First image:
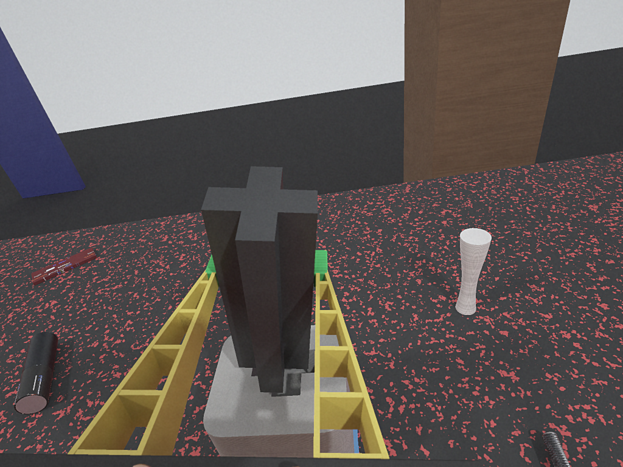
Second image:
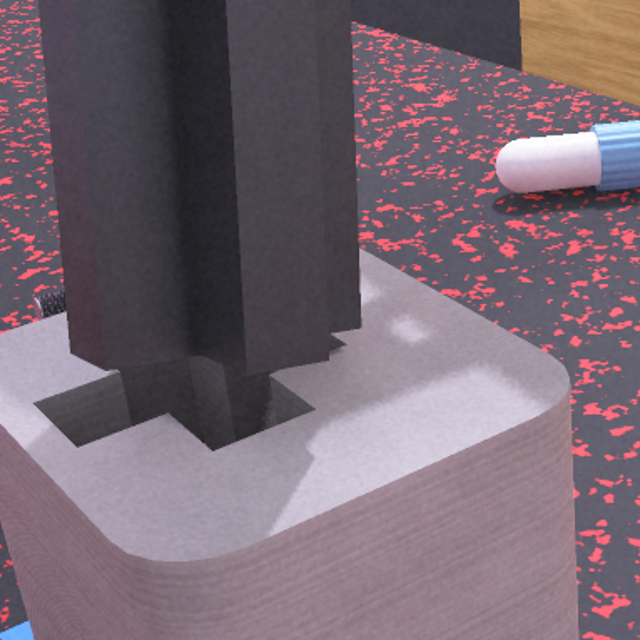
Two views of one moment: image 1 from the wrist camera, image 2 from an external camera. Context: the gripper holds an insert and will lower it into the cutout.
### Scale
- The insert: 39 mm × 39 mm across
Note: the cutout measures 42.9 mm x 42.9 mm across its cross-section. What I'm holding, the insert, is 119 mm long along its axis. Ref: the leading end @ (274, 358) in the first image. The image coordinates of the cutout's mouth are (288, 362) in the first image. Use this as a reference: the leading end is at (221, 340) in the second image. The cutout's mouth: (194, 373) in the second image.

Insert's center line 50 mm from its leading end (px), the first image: (270, 310)
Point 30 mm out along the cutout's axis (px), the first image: (279, 327)
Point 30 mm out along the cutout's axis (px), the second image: (158, 181)
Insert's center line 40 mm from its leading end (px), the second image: (203, 50)
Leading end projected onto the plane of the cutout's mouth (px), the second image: (228, 385)
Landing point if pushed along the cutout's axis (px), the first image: (276, 366)

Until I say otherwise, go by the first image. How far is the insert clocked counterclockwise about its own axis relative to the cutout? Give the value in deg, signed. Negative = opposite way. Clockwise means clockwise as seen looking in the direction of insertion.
0

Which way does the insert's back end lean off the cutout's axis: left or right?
Right

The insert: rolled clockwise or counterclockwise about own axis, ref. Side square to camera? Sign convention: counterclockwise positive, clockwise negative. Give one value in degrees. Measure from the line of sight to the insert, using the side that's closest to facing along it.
-9

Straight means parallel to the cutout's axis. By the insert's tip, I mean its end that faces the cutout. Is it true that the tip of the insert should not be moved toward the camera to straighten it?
No

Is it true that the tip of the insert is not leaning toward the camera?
Yes

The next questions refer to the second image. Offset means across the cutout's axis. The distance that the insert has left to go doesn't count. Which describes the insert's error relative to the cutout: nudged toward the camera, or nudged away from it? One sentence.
It's nudged toward the camera.

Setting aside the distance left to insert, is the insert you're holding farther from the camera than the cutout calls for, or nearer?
Nearer
